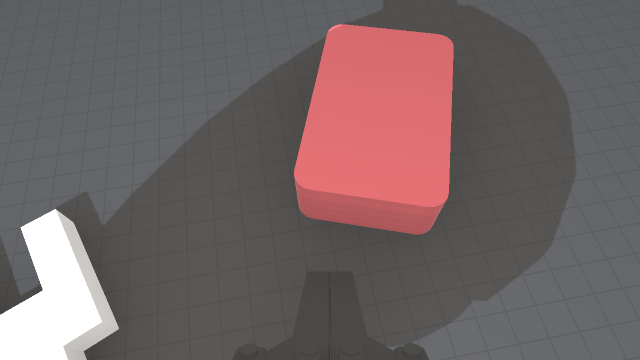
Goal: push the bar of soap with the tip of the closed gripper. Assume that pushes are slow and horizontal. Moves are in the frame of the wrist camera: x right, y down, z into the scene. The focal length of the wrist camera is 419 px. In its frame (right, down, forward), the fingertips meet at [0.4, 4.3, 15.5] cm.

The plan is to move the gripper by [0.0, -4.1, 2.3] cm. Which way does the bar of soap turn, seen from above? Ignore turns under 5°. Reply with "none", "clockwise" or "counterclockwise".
clockwise

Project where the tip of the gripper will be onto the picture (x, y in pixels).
[328, 183]

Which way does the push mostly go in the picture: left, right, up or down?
up
